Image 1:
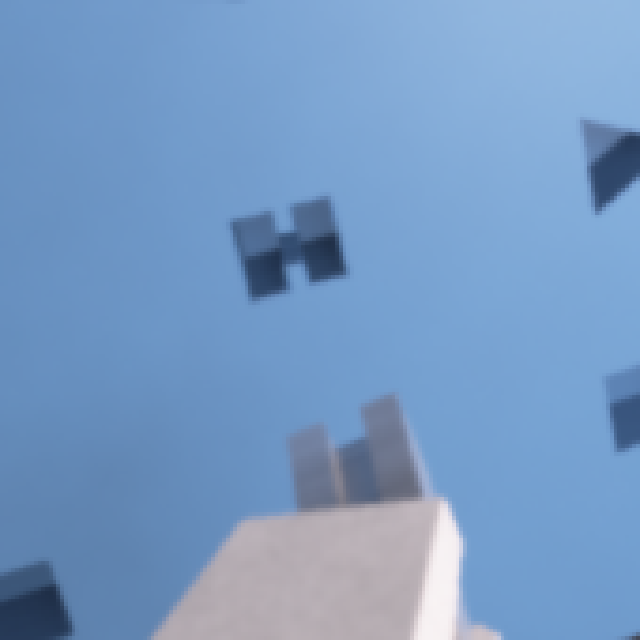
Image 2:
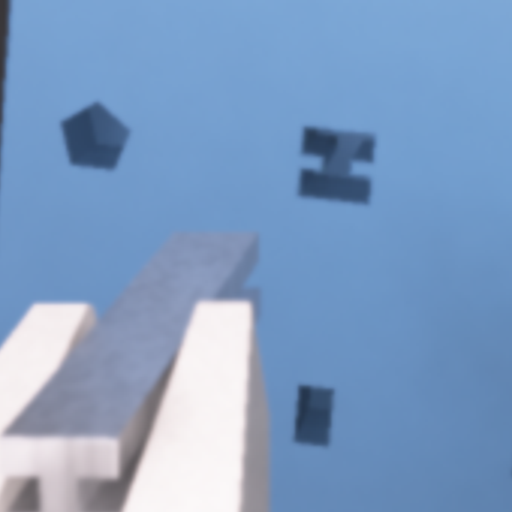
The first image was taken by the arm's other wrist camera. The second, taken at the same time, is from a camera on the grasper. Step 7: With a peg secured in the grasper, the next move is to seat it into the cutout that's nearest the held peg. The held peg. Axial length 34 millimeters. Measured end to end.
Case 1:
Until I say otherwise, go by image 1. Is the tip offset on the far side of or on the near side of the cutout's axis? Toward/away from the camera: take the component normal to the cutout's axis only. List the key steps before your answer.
Image 1: tip at (358, 453), cutout at (289, 249)
Image 2: tip at (218, 273), cutout at (336, 166)
Let g be the gap along the axis, d the offset away from image 1's camera, and s the offset to the right in image 1
s ≈ 2.1 mm
In image 1 it looks 15.3 mm out along the axis: 0.51 g + 0.86 d - 0.01 s = 15.3
In image 2 it looks 13.4 mm out along the axis: 0.38 g - 0.37 d - 0.85 s = 13.4
Solving: g = 36.3 mm, d = -3.7 mm
Final answer: near side
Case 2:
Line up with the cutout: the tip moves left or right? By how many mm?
2.1 mm left
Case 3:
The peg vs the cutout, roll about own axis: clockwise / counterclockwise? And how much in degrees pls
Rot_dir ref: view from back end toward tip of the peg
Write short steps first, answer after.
Across its tip, its midline runs from (304, 476) to (412, 431)
Matched to the cutout, that would run from (302, 471) to (413, 436)
So it's rolled about 6° counterclockwise
Final answer: 6° counterclockwise
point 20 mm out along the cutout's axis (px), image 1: (312, 373)
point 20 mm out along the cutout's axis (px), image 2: (296, 231)
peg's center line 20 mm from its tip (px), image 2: (138, 384)
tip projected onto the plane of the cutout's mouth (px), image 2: (309, 145)
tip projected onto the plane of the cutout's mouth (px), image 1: (306, 210)
